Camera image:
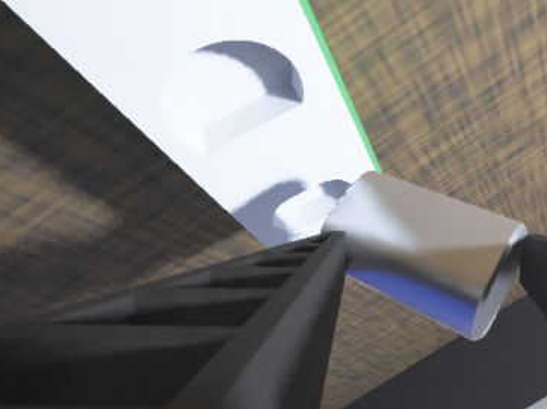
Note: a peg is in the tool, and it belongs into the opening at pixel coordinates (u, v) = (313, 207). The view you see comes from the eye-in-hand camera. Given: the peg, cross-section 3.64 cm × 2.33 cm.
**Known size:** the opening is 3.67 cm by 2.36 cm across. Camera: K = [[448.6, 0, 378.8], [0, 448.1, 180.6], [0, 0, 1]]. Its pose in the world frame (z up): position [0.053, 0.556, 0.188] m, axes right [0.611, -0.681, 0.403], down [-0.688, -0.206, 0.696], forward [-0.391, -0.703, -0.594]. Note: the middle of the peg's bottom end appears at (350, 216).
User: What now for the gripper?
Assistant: Tilt the peg's rear end 33.5 deg left and 5.7 deg to the far side, pivoting on its leading end. Roll it 5.1 deg counterclockwise, as seen from its rear end. Move the peg 11 mm left and 33 mm to the far side. Then push it straight in.
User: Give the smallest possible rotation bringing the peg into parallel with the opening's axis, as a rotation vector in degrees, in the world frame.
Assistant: [-17, -30, 0]
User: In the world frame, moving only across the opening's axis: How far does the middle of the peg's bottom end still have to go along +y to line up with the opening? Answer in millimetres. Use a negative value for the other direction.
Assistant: -19
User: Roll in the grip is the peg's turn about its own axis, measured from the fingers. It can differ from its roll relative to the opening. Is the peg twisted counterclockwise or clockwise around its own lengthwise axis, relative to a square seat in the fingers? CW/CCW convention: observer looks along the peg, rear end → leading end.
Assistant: counterclockwise
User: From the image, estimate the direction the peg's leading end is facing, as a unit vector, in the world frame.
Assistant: [-0.49, 0.28, -0.83]
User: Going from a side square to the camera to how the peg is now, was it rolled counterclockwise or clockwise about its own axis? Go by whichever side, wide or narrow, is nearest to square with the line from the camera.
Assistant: clockwise
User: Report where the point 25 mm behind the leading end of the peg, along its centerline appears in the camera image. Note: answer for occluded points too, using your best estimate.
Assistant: (413, 243)
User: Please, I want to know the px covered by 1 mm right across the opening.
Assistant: 2.3
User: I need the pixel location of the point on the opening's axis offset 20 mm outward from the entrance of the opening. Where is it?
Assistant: (329, 243)
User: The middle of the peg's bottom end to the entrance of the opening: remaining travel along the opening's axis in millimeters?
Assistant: 35 mm
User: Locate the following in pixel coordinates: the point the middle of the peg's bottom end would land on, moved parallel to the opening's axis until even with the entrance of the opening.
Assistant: (317, 149)
